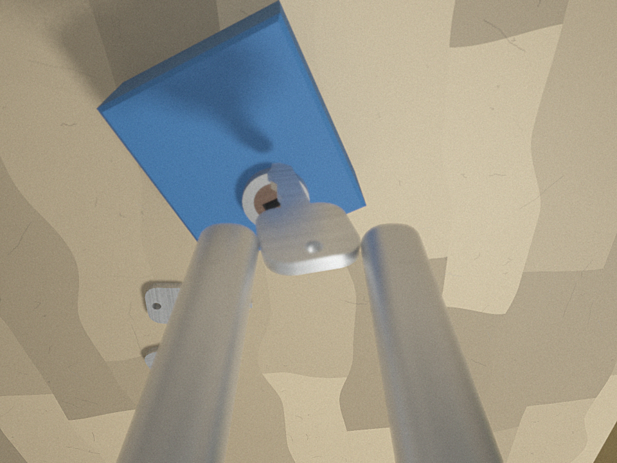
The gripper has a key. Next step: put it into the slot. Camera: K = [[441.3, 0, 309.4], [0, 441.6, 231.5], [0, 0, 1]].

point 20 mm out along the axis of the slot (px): (276, 240)
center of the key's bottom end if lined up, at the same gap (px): (276, 206)
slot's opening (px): (276, 202)
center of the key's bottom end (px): (276, 166)
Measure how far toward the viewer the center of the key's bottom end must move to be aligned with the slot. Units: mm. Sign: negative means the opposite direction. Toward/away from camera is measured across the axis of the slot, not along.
-13.4
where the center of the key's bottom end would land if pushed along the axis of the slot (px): (276, 163)
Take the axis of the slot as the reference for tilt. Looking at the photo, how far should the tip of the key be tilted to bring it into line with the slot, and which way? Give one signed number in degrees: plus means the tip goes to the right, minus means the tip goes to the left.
11°
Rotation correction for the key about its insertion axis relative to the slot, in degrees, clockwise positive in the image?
-24
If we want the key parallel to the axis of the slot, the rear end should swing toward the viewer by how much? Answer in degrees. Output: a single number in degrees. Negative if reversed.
1
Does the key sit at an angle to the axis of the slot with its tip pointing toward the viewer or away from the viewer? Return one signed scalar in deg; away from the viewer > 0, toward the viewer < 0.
-1
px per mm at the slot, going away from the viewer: 2.8
